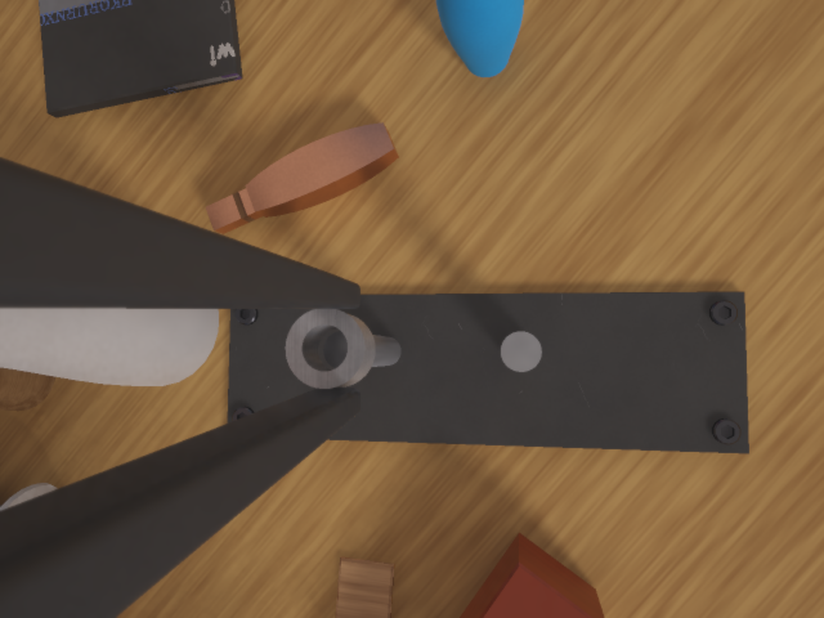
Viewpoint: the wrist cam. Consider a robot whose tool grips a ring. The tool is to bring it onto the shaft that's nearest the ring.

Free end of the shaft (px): (341, 350)
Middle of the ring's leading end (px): (339, 350)
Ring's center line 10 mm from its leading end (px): (327, 348)
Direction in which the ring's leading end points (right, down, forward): [0.12, 0.10, 0.99]
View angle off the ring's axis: 13 deg
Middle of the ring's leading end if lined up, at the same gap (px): (340, 350)
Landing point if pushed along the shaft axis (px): (340, 350)
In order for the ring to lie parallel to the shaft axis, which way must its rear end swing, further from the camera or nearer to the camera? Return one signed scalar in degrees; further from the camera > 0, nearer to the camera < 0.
3
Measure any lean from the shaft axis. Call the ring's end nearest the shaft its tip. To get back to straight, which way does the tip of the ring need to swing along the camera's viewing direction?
Toward the camera
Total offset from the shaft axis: 0.3 mm
